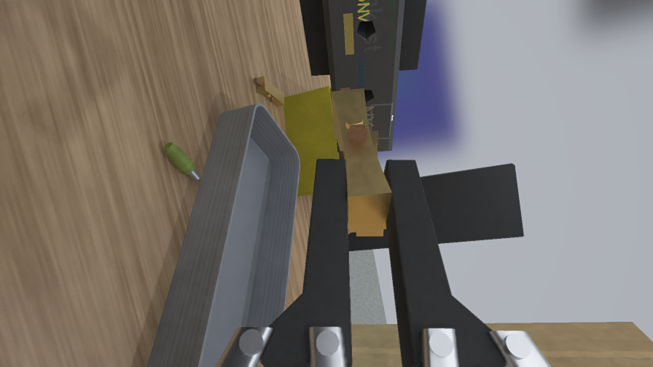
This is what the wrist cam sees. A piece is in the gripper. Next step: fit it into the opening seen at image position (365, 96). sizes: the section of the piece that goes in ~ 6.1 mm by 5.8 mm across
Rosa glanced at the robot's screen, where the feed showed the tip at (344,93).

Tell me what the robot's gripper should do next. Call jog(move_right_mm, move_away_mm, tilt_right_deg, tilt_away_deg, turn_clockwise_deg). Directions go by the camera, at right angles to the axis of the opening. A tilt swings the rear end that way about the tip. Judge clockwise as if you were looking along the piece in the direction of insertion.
jog(8.9, 9.8, -7, 2, -2)
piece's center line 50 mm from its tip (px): (363,188)
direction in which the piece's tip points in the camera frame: [-0.08, -0.76, 0.65]
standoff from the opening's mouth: 10.3 mm
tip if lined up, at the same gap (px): (366,111)
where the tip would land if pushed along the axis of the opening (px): (344,78)
